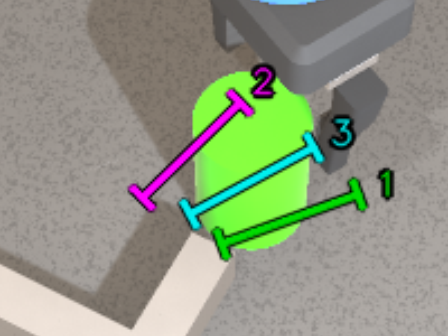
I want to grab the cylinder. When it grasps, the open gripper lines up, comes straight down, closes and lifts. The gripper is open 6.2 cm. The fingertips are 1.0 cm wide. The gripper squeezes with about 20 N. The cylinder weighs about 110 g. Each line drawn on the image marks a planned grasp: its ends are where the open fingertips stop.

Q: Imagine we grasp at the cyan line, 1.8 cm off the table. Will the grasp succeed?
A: Yes.
